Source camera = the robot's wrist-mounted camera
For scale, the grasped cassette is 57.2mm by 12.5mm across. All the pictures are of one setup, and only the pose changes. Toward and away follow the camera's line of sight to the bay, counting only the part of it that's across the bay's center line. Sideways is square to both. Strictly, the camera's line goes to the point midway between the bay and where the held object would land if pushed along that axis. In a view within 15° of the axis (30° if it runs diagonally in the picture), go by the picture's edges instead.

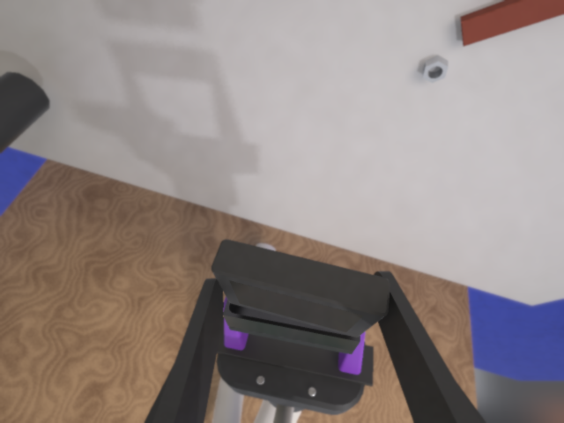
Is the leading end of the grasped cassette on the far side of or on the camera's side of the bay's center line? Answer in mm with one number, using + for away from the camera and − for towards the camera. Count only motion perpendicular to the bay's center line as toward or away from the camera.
-3

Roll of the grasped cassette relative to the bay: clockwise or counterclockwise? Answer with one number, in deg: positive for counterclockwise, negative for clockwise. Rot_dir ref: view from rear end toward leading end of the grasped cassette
-4
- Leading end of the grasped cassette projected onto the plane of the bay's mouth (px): (294, 315)
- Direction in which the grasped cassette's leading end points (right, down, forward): [0.00, 0.51, 0.86]

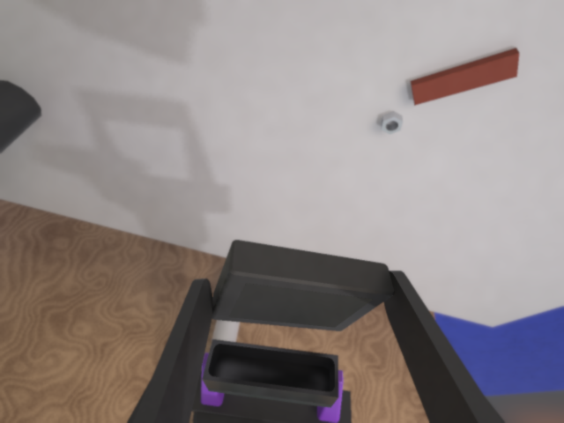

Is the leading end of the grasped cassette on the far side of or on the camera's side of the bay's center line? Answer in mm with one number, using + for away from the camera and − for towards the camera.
12

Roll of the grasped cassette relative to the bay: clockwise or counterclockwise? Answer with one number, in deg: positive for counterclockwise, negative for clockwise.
8
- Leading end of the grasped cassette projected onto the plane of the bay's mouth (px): (277, 341)
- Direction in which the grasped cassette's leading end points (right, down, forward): [-0.31, 0.60, 0.73]

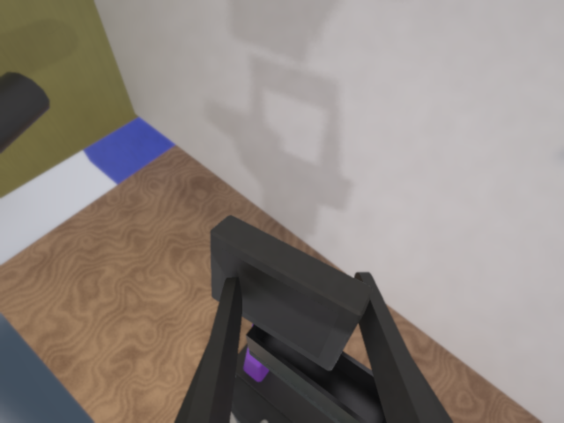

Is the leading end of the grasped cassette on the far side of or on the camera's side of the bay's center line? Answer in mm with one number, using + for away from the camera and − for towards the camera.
12

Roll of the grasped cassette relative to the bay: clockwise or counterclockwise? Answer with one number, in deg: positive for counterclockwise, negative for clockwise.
6
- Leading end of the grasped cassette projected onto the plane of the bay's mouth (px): (274, 328)
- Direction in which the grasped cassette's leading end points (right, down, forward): [-0.13, 0.75, 0.64]

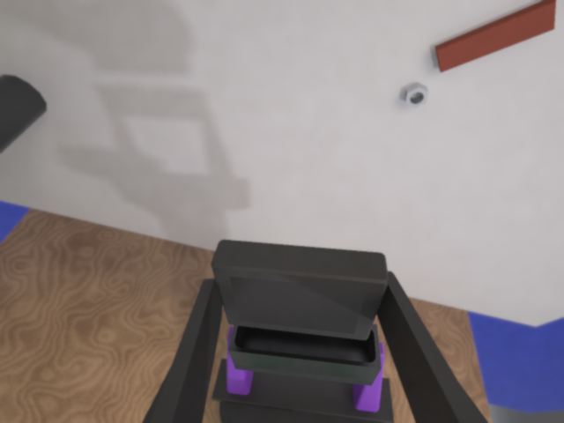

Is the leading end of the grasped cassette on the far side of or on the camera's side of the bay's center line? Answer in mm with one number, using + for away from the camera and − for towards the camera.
3

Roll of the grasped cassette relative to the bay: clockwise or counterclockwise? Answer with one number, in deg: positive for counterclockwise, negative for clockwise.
-1
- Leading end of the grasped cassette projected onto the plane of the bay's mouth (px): (297, 329)
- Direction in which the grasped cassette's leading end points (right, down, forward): [0.02, 0.73, 0.68]

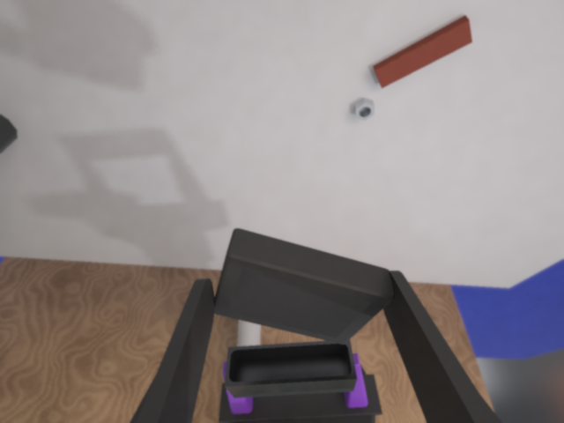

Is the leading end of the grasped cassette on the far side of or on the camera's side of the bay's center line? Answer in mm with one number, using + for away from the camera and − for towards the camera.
6

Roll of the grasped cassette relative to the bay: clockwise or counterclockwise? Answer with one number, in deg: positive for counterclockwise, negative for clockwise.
-8
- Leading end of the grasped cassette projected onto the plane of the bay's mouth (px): (288, 348)
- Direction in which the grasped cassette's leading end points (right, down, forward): [-0.28, 0.68, 0.68]

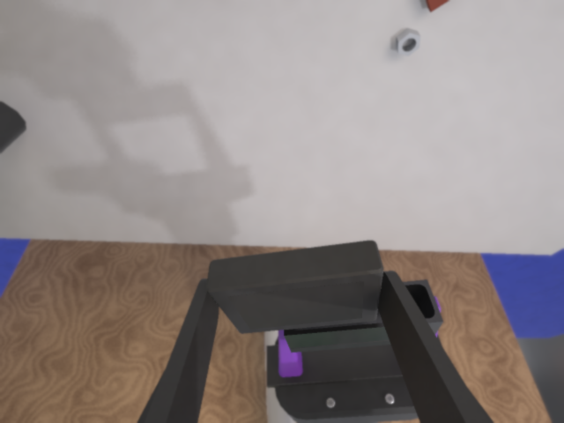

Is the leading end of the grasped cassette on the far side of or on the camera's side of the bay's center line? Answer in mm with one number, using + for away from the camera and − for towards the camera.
-2

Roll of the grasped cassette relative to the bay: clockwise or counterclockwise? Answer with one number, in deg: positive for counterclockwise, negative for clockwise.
0
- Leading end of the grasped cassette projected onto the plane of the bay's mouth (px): (305, 314)
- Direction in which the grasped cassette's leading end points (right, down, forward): [0.17, 0.65, 0.74]

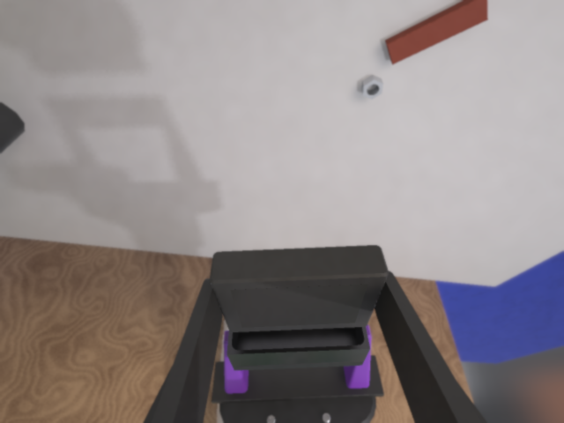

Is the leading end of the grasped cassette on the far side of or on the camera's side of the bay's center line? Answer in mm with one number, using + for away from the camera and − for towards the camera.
0

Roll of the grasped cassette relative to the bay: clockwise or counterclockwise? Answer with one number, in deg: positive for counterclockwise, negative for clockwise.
0
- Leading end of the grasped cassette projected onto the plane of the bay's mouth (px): (297, 330)
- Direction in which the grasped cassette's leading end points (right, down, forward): [0.03, 0.68, 0.73]

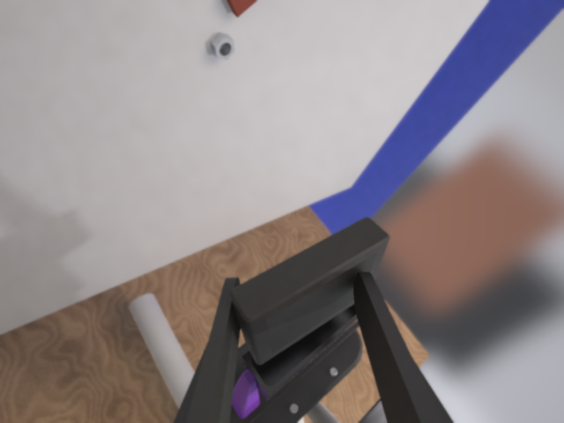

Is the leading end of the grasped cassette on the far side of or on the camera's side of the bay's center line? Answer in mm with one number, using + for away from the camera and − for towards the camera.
1

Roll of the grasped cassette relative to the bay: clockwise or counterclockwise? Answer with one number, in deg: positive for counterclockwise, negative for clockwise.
-6
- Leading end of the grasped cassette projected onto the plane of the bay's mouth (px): (306, 323)
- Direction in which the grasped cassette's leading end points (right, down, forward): [0.03, 0.68, 0.73]
